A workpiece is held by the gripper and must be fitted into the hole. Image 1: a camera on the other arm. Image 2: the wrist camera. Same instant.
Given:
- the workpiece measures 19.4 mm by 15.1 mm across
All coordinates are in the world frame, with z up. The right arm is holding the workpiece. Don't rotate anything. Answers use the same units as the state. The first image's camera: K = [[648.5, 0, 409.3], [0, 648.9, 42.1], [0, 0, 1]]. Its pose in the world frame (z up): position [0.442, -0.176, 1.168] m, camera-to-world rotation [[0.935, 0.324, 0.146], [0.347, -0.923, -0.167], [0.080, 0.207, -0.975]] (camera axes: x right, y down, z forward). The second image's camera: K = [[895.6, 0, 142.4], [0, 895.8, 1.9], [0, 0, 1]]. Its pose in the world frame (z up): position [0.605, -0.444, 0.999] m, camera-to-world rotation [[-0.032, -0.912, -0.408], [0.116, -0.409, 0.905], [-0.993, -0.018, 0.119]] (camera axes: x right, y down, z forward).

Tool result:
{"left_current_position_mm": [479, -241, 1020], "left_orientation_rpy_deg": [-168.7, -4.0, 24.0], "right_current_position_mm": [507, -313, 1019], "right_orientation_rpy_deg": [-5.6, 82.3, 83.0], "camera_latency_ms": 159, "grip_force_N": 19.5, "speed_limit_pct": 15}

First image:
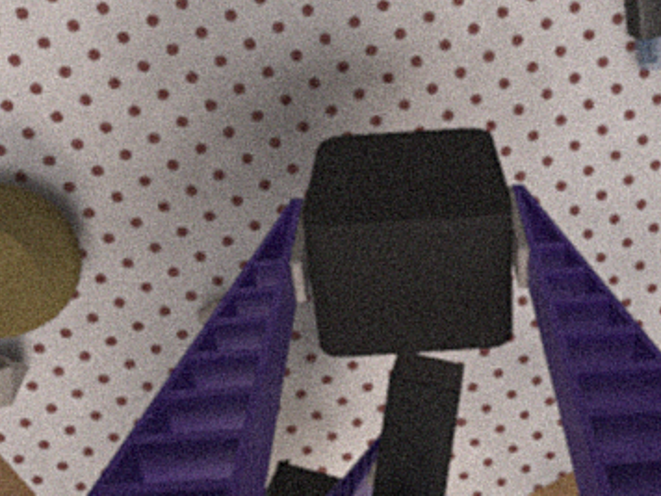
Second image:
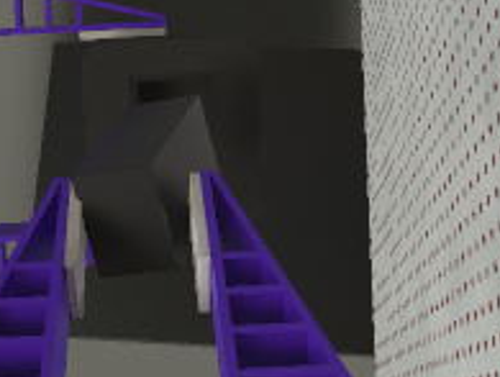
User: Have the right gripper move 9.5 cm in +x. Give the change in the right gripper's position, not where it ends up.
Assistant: [95, 0, 0]
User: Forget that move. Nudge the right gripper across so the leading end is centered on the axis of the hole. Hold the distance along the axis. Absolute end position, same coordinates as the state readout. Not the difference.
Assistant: [507, -313, 1018]
